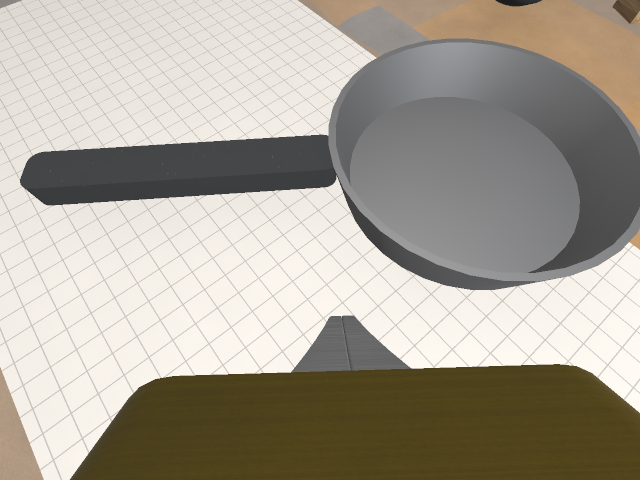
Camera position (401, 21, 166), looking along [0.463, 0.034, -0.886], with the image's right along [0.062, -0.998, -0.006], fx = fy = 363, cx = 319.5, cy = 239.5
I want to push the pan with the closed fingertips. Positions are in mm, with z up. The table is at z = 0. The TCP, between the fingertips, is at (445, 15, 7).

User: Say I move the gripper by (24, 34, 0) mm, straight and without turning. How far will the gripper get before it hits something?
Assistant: All the way
